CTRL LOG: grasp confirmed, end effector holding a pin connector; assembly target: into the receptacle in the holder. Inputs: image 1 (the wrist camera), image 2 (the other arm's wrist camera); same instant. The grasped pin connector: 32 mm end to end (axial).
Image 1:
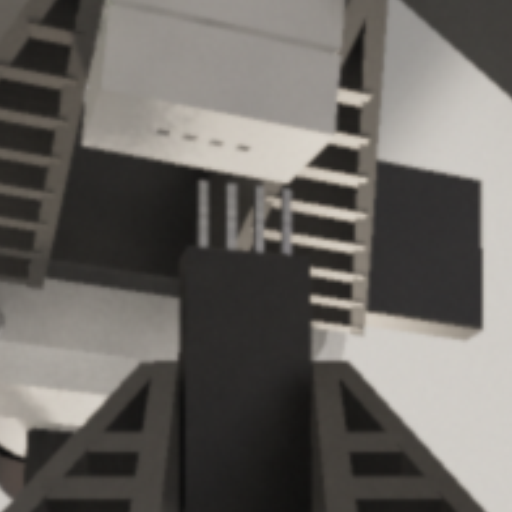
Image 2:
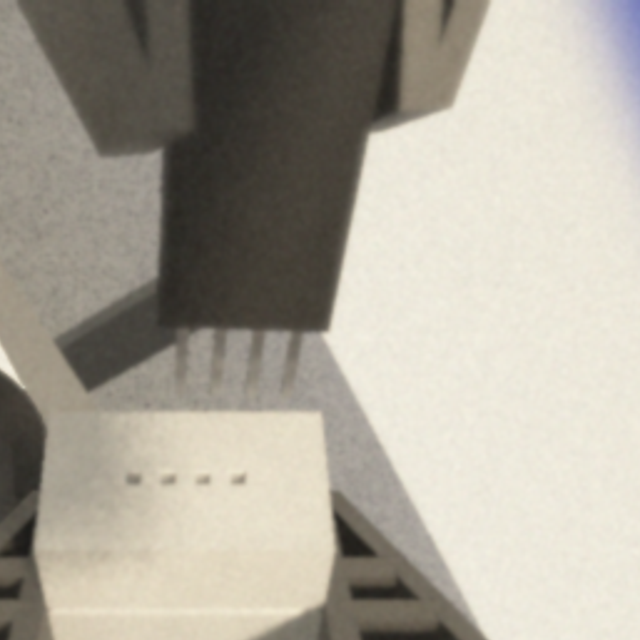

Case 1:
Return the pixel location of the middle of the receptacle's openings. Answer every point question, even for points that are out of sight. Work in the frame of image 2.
(185, 477)
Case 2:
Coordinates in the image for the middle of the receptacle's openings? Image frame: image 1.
(203, 140)
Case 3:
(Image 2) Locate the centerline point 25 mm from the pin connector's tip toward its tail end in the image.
(277, 10)
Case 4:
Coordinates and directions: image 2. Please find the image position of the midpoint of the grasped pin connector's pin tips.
(232, 393)
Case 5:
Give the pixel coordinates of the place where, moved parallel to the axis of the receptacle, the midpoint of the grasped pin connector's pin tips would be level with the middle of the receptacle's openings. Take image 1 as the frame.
(249, 133)
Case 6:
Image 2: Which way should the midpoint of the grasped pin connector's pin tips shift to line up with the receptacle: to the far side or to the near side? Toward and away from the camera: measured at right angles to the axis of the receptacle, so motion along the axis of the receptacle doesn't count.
near side
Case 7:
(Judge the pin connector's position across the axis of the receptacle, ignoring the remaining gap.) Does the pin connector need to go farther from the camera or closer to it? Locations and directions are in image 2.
Closer to the camera, by 3.6 mm.
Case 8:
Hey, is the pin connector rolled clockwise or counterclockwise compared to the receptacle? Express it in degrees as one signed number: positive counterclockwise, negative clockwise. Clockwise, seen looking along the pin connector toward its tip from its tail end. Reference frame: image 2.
2
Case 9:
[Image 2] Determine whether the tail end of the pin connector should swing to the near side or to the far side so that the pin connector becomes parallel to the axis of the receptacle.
near side
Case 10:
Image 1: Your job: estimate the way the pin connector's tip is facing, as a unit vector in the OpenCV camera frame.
[0.00, -0.99, 0.15]
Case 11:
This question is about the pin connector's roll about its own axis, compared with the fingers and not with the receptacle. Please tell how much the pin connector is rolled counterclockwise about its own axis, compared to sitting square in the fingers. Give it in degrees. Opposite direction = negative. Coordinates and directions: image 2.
-15
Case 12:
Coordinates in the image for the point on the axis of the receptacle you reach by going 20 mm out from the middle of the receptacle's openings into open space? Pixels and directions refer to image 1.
(184, 353)
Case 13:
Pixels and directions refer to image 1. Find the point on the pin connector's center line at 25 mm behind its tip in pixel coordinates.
(244, 463)
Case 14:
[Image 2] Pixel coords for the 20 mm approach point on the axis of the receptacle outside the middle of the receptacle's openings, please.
(182, 243)
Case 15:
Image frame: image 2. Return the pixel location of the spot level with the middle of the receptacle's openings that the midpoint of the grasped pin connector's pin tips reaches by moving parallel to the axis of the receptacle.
(230, 441)
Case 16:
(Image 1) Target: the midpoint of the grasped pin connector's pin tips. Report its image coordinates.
(244, 187)
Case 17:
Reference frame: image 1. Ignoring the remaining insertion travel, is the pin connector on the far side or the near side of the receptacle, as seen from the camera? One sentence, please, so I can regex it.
It is on the near side.
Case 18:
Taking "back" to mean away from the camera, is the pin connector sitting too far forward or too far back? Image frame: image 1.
too far forward
